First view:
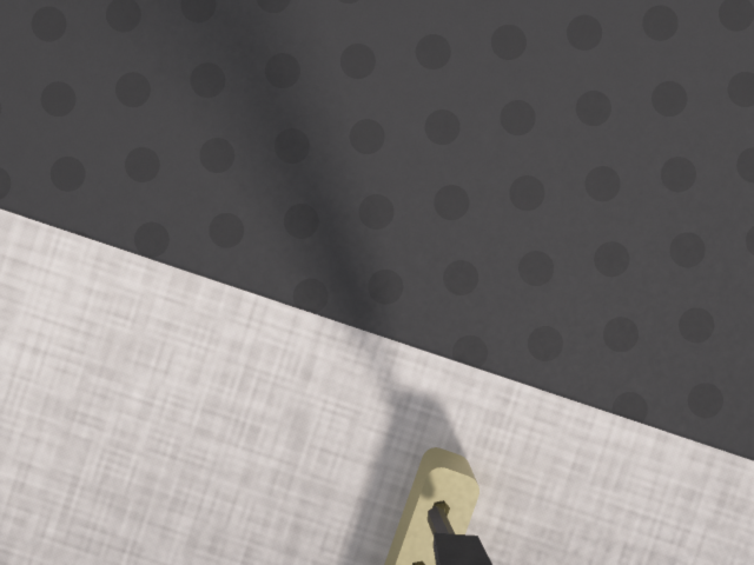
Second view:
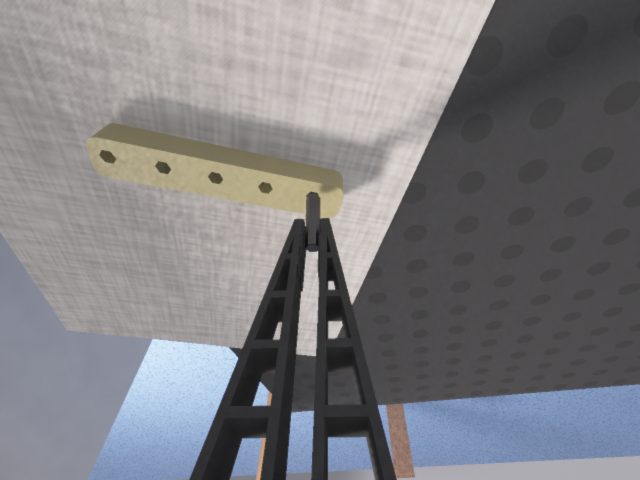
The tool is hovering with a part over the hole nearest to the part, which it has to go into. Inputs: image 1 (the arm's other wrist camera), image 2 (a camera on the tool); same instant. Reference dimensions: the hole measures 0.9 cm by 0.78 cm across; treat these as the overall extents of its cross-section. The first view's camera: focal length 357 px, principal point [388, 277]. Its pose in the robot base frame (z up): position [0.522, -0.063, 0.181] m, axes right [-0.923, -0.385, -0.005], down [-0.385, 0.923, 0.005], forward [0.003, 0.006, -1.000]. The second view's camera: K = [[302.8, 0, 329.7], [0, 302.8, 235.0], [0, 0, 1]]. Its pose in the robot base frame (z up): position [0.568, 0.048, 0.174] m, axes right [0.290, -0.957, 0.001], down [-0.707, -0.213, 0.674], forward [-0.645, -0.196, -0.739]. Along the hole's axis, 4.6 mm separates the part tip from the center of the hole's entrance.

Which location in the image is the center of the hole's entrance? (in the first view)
[440, 509]

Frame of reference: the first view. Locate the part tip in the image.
[435, 514]

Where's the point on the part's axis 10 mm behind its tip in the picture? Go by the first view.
[442, 530]

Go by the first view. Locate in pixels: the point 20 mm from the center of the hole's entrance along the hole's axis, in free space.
[447, 542]

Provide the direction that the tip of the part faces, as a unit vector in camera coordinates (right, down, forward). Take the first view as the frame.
[-0.16, 0.00, 0.99]

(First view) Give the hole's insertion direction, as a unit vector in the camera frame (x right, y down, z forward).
[0.01, 0.00, 1.00]

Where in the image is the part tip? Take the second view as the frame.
[313, 197]

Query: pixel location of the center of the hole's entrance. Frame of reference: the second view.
[312, 197]

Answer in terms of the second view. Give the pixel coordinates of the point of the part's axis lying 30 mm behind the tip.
[312, 236]

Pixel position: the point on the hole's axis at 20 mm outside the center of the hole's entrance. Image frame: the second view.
[311, 217]

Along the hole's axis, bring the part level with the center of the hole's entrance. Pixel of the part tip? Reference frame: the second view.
[313, 193]

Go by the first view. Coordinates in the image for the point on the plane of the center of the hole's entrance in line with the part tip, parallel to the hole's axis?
[433, 507]

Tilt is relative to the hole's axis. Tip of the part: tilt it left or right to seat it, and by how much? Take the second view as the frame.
Right by 2°

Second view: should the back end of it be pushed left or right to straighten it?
left

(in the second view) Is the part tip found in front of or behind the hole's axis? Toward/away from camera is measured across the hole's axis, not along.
In front

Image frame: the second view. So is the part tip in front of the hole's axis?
Yes

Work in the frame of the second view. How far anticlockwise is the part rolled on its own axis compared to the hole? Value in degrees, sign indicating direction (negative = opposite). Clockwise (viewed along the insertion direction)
16

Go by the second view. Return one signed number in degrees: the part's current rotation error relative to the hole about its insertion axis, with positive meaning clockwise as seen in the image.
-16

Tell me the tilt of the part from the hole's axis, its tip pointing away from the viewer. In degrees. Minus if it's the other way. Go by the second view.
-9

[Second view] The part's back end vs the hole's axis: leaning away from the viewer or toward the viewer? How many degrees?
Away, 9°
